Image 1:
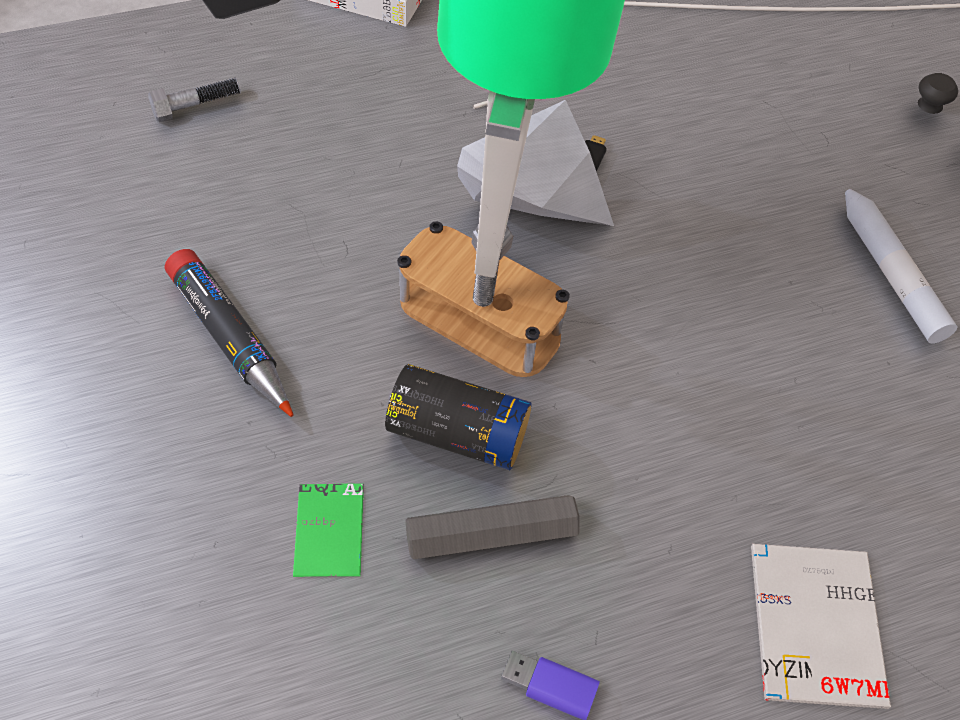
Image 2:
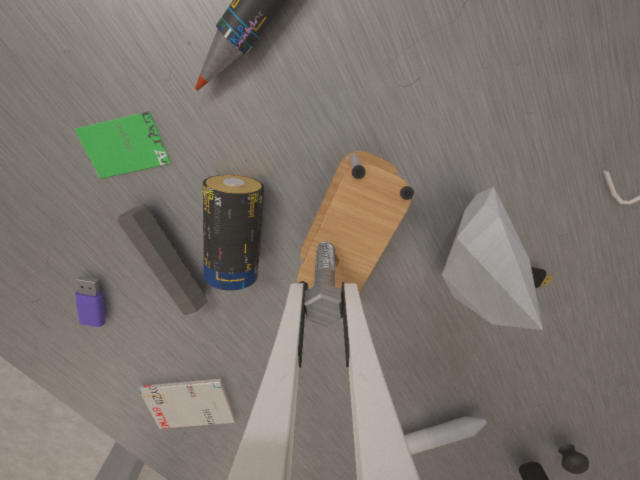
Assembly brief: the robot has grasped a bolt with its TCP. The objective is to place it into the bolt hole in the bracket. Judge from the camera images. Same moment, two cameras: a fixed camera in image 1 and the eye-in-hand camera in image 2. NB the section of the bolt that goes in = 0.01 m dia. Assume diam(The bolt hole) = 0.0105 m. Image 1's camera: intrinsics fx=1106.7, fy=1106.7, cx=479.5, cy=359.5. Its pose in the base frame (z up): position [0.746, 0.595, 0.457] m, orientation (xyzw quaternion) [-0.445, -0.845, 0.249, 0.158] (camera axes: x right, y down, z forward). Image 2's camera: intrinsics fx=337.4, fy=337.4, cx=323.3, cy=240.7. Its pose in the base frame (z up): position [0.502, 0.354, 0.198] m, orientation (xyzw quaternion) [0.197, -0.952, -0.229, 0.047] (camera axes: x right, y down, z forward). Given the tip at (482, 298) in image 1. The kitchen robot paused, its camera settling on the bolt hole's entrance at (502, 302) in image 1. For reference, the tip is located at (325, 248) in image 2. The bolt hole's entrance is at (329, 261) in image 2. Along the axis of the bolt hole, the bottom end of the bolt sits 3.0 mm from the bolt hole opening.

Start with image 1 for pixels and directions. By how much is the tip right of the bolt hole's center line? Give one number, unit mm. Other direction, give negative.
-10

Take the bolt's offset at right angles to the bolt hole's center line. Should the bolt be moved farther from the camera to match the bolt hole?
Yes

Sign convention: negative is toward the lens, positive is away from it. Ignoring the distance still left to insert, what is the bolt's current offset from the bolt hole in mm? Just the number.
-1

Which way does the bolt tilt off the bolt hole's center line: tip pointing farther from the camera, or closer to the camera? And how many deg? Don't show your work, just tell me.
2 degrees farther

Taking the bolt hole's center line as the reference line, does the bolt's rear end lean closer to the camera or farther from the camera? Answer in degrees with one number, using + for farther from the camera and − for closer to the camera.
-2
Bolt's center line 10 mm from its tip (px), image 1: (484, 286)
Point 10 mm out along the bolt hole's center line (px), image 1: (504, 289)
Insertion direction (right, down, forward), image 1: [-0.05, 0.56, 0.83]
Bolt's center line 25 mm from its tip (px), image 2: (324, 275)
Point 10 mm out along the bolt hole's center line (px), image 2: (330, 270)
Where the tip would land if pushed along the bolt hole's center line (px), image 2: (325, 246)
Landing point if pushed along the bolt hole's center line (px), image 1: (482, 302)

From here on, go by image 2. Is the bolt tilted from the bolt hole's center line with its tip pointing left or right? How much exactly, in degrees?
1 degree right

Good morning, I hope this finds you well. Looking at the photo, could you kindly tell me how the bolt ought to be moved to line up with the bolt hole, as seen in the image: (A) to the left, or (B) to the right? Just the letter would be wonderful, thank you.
B

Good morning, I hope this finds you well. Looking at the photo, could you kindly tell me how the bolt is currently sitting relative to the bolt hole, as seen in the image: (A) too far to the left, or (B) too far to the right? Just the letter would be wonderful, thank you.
A
